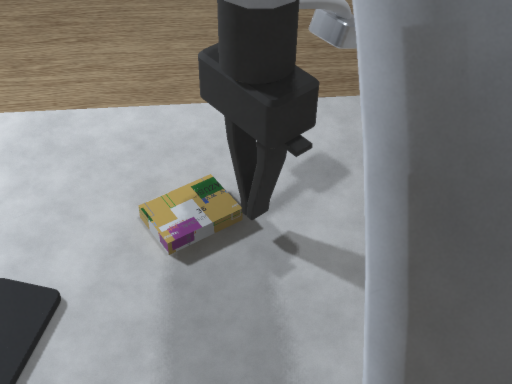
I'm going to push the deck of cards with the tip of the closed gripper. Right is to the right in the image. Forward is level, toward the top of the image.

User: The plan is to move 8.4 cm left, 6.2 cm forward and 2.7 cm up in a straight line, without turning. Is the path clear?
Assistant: Yes.
